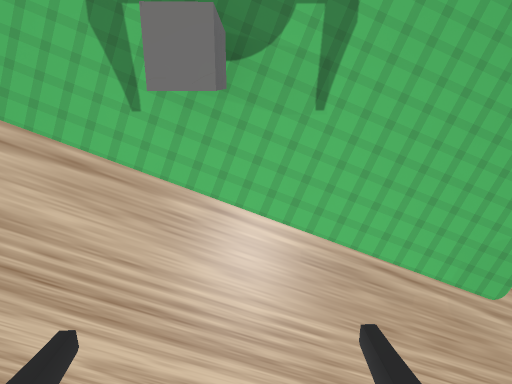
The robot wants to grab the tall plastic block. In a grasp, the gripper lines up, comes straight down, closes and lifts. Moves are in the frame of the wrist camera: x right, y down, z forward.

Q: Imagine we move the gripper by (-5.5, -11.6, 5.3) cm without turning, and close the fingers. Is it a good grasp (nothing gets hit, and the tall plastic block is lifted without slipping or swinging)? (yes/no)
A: no
